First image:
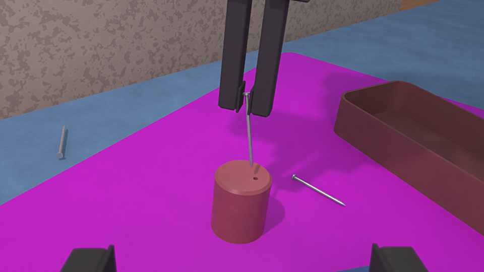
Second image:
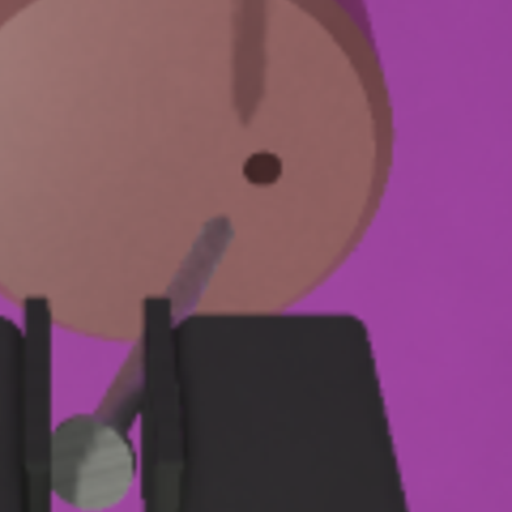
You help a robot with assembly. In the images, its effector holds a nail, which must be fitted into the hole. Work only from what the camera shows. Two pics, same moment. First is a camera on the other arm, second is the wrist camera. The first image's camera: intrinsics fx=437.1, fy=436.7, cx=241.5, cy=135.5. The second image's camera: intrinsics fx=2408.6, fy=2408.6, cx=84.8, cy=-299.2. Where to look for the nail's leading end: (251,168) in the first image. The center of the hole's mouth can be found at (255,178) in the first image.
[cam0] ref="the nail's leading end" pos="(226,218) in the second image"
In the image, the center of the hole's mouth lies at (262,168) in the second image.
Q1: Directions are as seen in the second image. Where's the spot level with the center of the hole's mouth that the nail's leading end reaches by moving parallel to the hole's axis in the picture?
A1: (219,166)
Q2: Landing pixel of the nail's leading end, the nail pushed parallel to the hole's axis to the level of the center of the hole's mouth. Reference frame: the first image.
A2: (250,177)
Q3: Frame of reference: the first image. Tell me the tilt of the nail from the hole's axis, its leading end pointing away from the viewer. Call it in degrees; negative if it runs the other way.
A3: -18
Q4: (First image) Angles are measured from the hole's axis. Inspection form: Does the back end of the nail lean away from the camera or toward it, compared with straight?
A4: The back end leans 18° away from the camera.
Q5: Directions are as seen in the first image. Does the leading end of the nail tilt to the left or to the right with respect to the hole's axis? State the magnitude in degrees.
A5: 11° right
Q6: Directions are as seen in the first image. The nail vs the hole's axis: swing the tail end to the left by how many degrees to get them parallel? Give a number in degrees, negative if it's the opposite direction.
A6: -11
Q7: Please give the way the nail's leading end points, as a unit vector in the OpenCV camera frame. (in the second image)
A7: [0.22, -0.08, 0.97]
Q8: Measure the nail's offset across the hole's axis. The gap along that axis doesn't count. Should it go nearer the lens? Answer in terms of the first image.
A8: Yes
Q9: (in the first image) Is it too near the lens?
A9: No
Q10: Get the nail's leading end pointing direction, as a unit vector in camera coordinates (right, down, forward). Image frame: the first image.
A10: [0.07, 0.97, 0.22]
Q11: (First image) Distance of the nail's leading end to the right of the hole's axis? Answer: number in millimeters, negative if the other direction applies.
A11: -3.1
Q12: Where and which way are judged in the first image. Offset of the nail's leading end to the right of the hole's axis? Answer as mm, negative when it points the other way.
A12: -3.1
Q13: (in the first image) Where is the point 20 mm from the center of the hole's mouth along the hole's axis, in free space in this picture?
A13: (259,151)
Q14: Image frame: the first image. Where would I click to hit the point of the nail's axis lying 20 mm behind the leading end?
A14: (249,135)
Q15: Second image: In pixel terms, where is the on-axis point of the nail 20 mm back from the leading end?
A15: (174,309)
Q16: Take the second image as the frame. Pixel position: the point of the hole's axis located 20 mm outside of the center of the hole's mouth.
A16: (288,330)
